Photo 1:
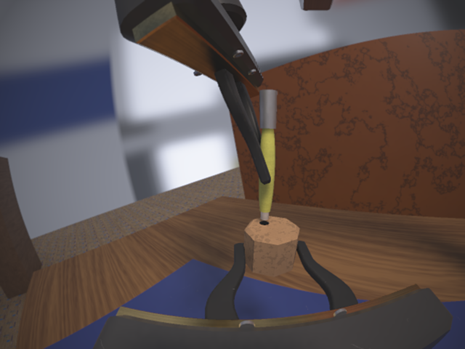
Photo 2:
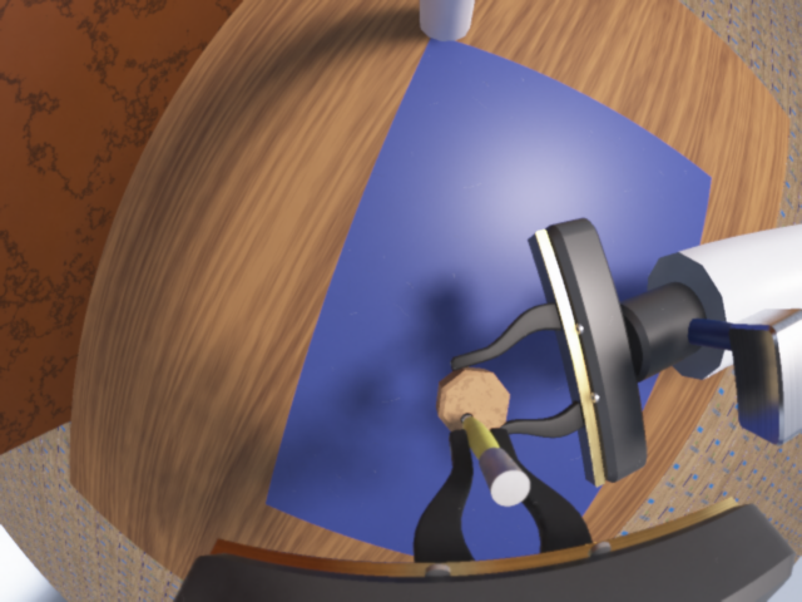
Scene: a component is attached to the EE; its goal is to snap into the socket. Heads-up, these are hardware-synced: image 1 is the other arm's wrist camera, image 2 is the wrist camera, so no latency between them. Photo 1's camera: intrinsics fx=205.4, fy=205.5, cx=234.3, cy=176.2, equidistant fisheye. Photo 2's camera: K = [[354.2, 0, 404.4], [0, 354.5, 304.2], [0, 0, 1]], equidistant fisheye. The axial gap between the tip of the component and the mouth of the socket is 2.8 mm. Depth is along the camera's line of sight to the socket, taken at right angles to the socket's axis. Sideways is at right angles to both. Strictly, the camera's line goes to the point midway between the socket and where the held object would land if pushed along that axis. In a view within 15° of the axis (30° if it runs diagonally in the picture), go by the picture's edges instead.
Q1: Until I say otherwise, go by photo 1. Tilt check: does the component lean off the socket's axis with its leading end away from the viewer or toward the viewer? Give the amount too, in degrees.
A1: 0°

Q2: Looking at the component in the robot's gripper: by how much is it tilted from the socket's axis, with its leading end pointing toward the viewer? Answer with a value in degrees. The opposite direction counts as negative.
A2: 0

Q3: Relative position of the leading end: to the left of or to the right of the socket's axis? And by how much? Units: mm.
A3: 0.0 mm
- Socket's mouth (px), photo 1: (264, 223)
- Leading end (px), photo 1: (264, 218)
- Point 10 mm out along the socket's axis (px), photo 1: (265, 206)
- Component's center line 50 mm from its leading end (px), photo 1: (267, 127)
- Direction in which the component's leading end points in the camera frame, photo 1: [0.00, 0.97, 0.25]
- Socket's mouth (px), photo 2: (467, 419)
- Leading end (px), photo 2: (468, 420)
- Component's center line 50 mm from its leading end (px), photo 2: (493, 461)
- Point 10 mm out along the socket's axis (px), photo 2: (470, 424)
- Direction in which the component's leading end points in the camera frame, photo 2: [0.03, 0.09, 1.00]
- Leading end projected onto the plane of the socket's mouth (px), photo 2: (467, 419)
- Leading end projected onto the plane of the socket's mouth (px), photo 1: (264, 223)
